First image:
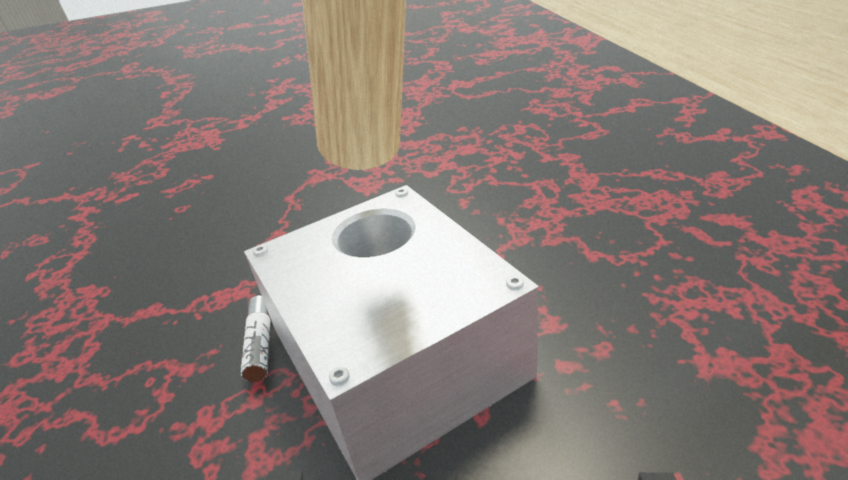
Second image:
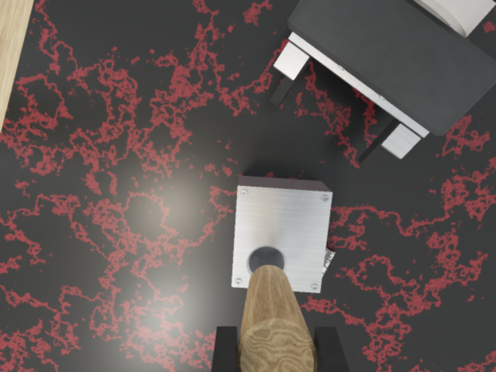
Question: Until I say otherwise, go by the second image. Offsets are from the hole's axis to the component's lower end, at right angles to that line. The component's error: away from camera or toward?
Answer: Toward the camera.
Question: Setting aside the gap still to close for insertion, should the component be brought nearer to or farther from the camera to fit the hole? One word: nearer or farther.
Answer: farther
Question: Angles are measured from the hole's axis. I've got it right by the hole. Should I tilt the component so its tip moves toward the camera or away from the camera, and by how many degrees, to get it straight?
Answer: Tip toward the camera, 17°
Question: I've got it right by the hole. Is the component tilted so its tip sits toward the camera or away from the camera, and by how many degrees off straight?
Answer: Tip away from the camera, 17°
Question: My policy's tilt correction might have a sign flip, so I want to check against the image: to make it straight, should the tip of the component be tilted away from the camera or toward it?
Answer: The tip should be tilted toward the camera.
